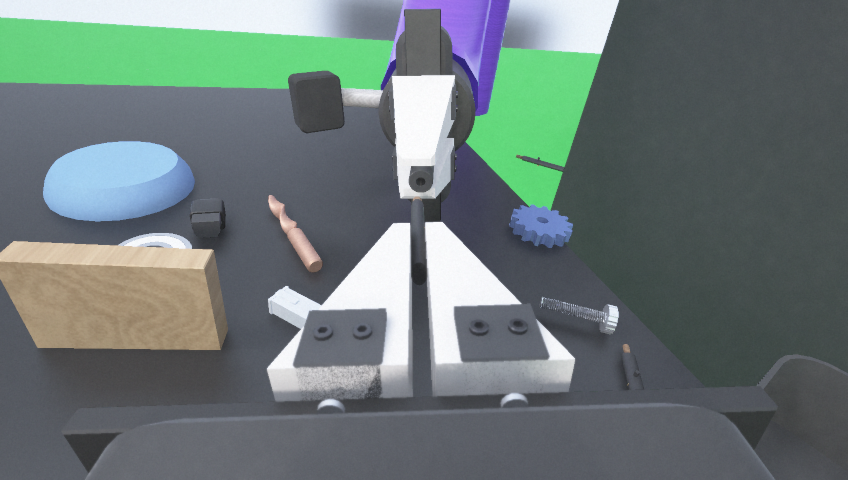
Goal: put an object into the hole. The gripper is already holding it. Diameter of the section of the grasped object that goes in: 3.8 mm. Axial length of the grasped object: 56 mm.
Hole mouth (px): [420, 181]
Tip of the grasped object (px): [417, 200]
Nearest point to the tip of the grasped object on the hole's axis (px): [418, 201]
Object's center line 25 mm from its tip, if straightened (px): [413, 228]
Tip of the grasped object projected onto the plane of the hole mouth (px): [419, 180]

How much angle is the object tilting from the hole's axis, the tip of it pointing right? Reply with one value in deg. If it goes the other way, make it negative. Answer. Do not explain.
-4

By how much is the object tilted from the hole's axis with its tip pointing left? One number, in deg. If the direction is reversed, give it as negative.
4

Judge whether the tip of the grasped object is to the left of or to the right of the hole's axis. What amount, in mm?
0.5 mm left

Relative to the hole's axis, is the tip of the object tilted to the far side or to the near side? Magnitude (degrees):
1° to the far side
